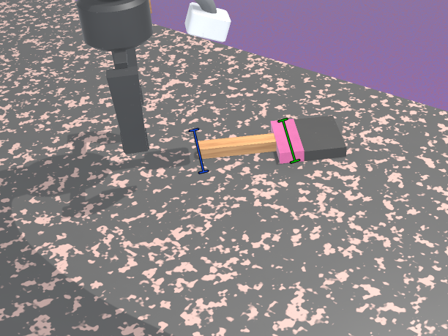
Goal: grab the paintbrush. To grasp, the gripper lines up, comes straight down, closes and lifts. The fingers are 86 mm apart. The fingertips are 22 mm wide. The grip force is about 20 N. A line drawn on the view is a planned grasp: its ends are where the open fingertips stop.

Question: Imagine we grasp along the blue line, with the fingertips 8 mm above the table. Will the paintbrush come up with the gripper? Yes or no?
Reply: Yes
